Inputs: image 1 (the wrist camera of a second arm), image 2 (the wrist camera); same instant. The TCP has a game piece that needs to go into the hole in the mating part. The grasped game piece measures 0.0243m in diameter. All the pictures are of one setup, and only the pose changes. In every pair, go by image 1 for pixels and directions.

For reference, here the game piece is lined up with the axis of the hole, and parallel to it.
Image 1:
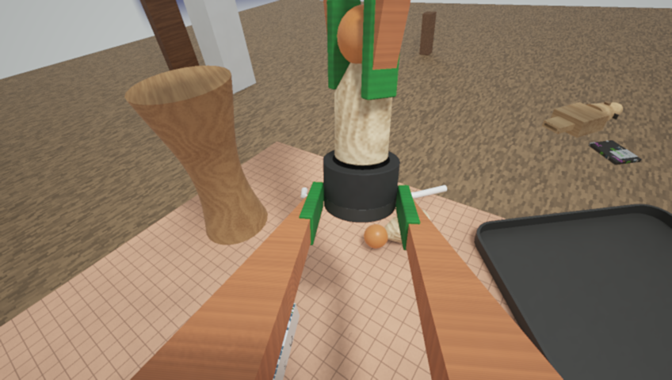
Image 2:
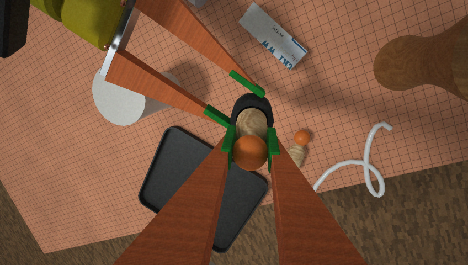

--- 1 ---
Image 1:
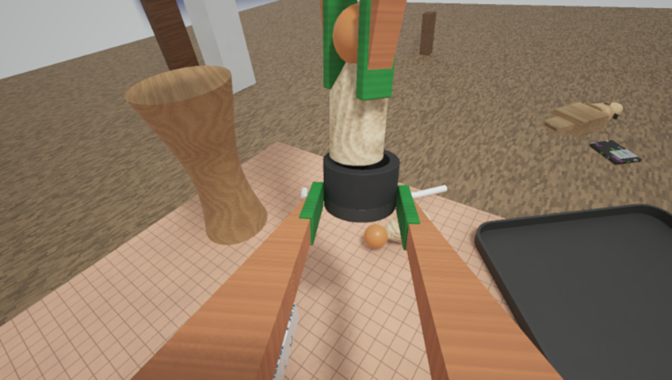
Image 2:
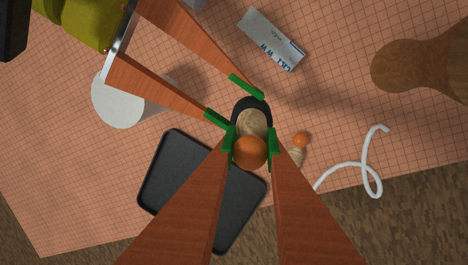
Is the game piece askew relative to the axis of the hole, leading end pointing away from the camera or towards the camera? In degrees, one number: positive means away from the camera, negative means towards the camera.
0.3

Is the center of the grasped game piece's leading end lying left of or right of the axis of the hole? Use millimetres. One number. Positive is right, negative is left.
-2.3

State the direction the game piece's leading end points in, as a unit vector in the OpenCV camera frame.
[-0.01, 0.89, 0.46]

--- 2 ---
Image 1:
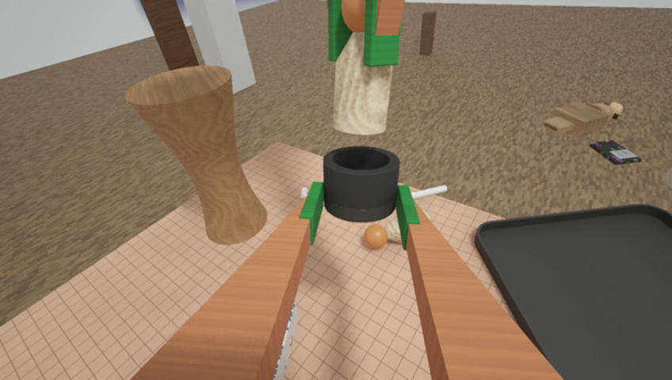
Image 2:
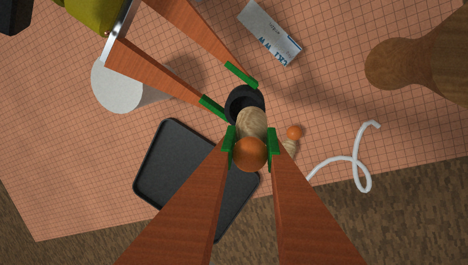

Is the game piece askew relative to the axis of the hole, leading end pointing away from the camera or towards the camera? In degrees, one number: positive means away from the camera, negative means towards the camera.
-2.0

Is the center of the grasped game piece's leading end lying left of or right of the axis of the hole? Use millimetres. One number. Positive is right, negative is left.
-1.4

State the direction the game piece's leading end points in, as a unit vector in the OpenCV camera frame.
[-0.05, 0.90, 0.43]

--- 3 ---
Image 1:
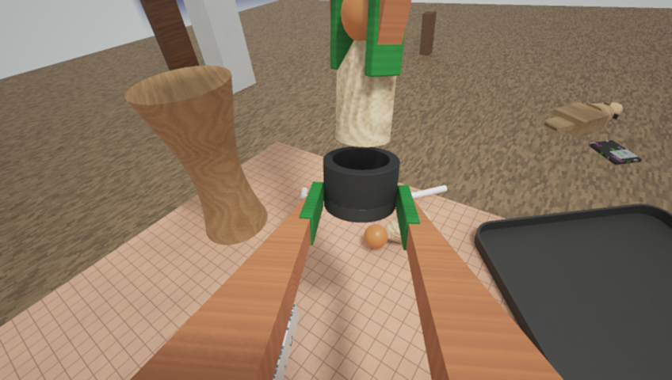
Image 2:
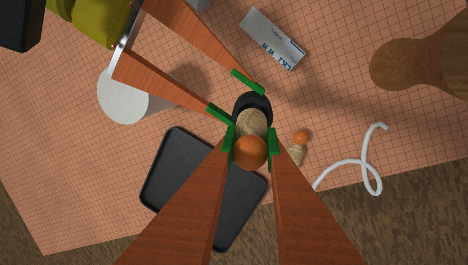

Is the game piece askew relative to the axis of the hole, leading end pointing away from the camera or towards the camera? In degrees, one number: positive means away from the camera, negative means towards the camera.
-0.6

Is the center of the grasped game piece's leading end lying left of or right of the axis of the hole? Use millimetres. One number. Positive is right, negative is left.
0.4

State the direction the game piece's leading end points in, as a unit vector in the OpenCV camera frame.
[-0.02, 0.89, 0.45]
